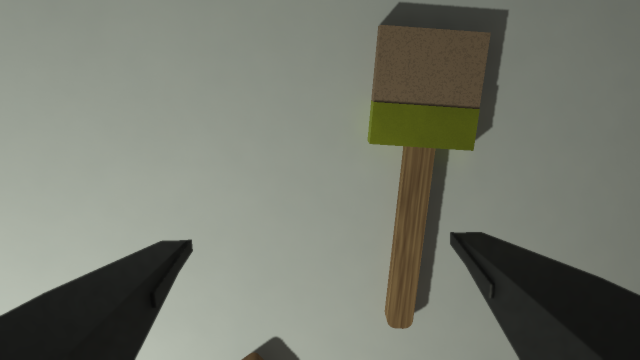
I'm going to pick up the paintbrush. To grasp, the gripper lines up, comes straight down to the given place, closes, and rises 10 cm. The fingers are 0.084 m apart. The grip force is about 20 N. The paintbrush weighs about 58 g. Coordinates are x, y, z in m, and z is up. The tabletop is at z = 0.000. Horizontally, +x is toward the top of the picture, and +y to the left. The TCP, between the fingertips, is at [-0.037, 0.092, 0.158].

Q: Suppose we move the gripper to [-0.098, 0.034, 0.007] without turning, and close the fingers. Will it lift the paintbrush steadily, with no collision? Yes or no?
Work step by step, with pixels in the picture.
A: Open fingertips: [343, 243] and [467, 240]
Their height above the table: 0.007 m
Way in: clear.
The fingers overlap it by 0.005 m from their tips.
Width at the pads: 0.018 m
Once gripped, the pads press on it about 5° from head-on.
Weight: about 58 g
Center of mass: [419, 145], 0.065 m horizontally from the middle of where it's gripped
The pads can hold that.
Answer: Yes
